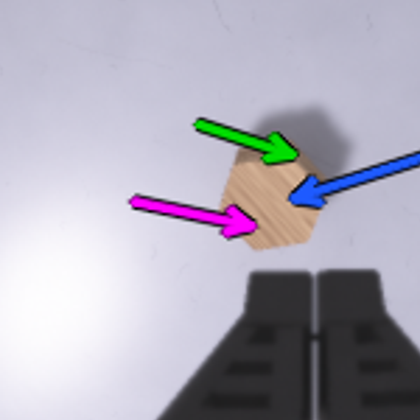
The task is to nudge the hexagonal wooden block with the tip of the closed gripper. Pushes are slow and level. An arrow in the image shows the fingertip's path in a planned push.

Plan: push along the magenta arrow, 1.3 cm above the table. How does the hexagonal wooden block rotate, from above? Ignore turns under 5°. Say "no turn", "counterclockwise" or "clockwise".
counterclockwise
